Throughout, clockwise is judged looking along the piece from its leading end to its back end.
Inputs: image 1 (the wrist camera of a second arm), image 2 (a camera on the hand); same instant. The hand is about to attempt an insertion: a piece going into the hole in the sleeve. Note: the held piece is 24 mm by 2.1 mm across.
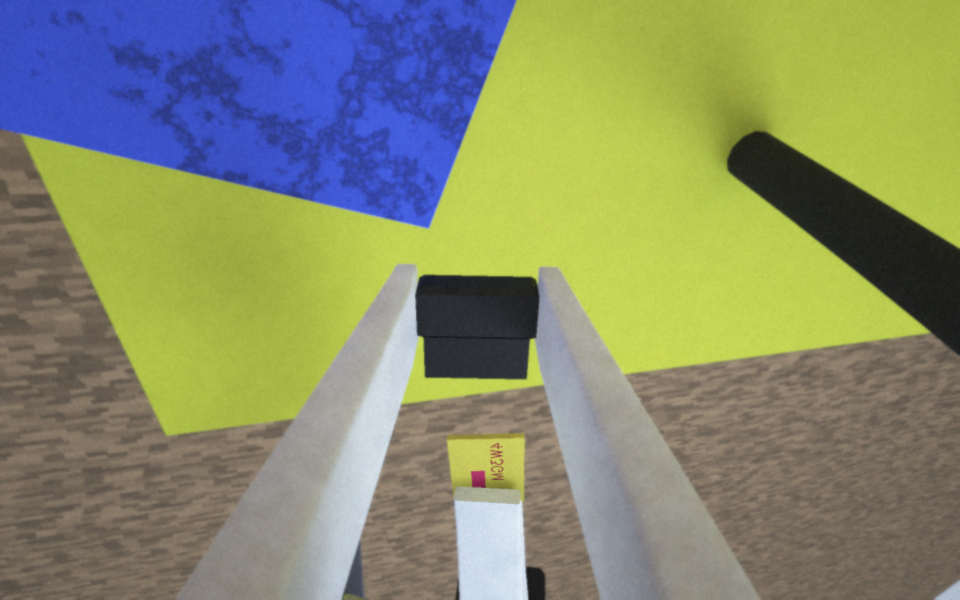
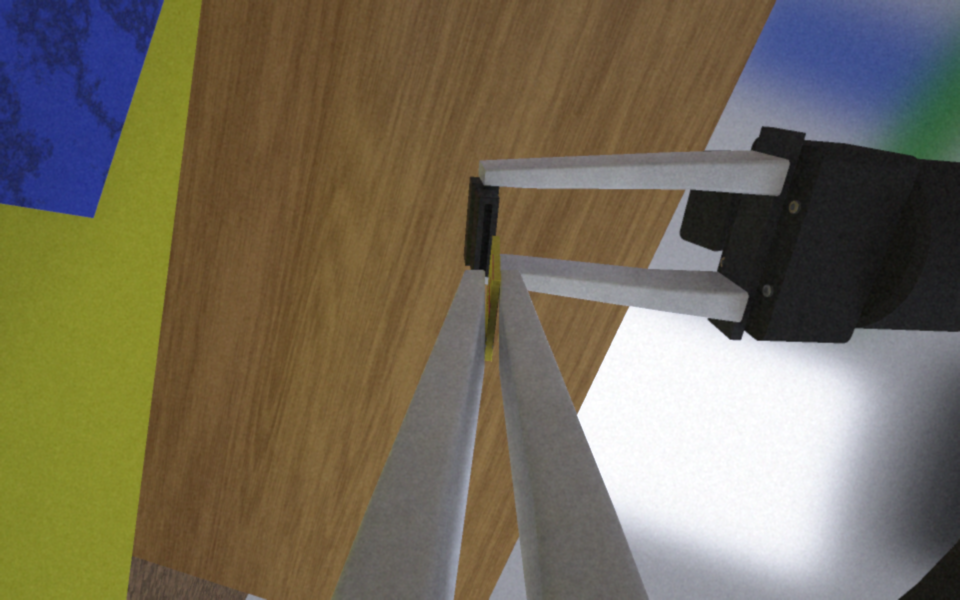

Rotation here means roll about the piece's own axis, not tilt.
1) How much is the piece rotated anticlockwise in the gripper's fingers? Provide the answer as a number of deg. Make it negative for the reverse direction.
5

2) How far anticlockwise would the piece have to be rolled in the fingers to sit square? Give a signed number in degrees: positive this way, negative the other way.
-5

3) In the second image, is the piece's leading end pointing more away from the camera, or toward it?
away
